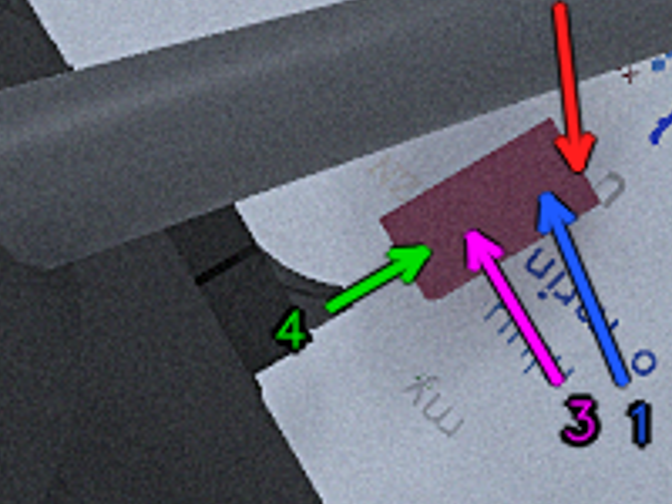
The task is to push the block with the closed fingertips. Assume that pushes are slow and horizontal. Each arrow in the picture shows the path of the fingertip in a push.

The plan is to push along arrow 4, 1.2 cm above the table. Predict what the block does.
It slides along with almost no turn.

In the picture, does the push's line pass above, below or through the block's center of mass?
Through it

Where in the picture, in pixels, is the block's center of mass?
(493, 210)

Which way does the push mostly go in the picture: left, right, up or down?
right
